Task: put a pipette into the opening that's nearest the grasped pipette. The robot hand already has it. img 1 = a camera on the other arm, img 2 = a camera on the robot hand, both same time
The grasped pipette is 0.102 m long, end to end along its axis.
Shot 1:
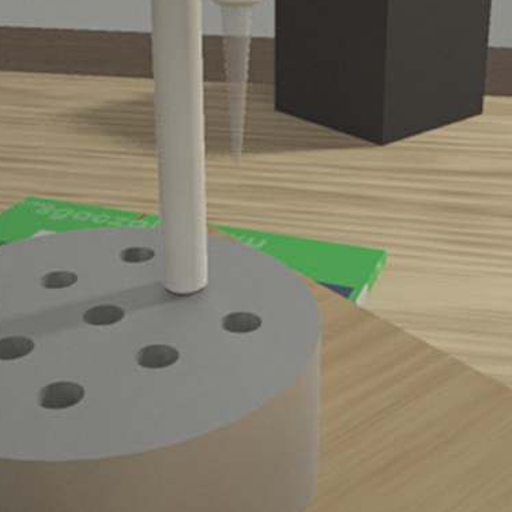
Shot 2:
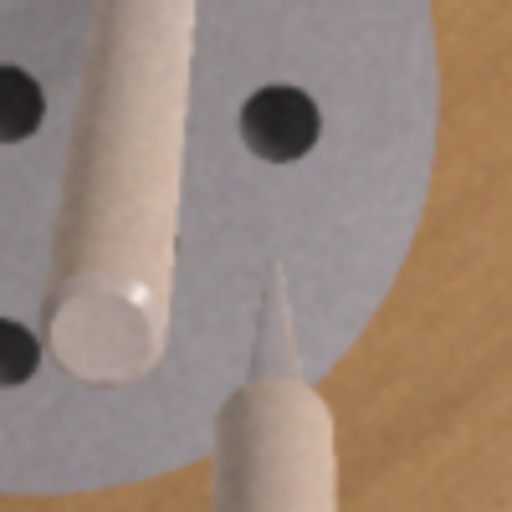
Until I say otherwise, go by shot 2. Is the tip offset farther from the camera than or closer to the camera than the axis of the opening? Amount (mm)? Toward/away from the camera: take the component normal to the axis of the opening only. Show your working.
Shot 2: tip at (273, 263), opening at (279, 123)
Shot 1: tip at (237, 164), opening at (240, 322)
Let g be the gap along the axis, d the offset away from shot 2's camera, and s the offset to the right in shot 2
s ≈ -0.4 mm
In shot 2 it looks 11.6 mm out along the axis: 0.38 g + 0.92 d = 11.6
In shot 1 it looks 27.9 mm out along the axis: 0.87 g - 0.5 d - 0.04 s = 27.9
Solving: g = 31.8 mm, d = -0.5 mm
Answer: 0.5 mm closer

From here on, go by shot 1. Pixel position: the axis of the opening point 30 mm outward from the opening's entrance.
(239, 175)

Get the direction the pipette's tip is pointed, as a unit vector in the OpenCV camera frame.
[-0.01, 0.95, 0.32]

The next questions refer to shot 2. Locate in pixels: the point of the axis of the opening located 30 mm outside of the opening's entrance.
(278, 260)

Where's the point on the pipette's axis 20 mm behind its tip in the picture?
(273, 370)

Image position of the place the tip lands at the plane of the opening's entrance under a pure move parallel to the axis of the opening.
(275, 118)

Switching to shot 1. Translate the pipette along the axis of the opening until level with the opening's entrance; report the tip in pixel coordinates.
(239, 320)
